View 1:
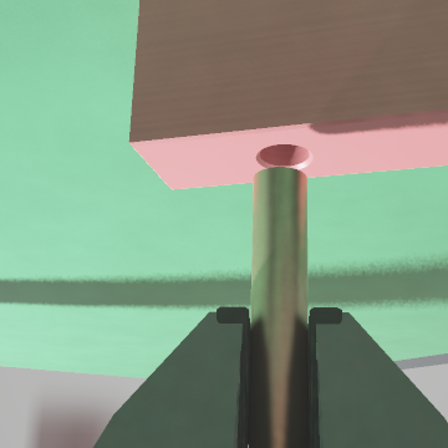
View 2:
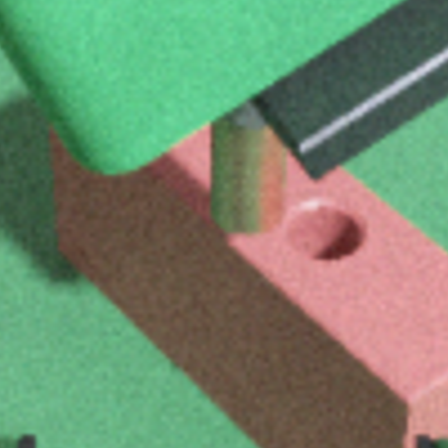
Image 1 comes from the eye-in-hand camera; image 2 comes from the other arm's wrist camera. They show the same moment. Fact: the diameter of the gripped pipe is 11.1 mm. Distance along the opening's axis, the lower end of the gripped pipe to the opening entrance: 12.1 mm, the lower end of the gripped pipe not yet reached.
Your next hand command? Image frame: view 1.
Shift the gripped pipe 0.09 cm right and 1.44 cm away from the camera. Then push it straight in.
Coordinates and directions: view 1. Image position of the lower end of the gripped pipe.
(280, 179)
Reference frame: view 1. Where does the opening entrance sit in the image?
(284, 158)
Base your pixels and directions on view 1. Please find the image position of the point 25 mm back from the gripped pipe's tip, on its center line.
(279, 298)
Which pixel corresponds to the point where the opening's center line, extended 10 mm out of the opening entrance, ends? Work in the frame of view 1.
(284, 198)
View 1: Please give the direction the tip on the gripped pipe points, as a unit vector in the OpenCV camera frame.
[0.01, -0.97, 0.25]
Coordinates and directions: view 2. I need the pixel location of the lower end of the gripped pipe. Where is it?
(247, 209)
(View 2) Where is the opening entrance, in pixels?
(324, 229)
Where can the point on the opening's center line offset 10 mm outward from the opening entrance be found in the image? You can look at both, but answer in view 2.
(327, 184)
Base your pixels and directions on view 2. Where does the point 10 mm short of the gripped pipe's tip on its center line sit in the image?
(248, 160)
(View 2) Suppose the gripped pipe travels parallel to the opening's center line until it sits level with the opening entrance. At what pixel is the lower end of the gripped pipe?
(245, 264)
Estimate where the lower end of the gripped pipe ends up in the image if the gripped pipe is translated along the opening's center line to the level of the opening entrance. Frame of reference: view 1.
(280, 125)
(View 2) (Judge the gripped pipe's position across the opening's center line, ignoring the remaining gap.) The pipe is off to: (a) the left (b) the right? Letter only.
a
